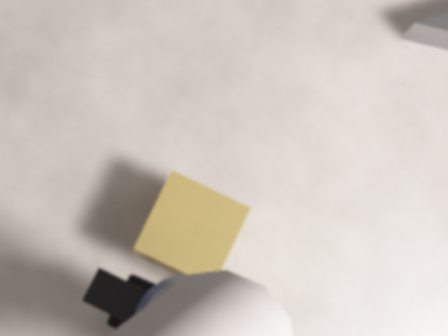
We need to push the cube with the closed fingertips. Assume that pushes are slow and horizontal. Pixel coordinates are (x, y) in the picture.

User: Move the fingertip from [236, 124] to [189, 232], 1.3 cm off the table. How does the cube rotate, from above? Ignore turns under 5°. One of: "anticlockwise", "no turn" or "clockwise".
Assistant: no turn

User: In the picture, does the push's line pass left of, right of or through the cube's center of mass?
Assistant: Through it

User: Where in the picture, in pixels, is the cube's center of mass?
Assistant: [189, 232]

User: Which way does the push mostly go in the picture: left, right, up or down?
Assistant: down
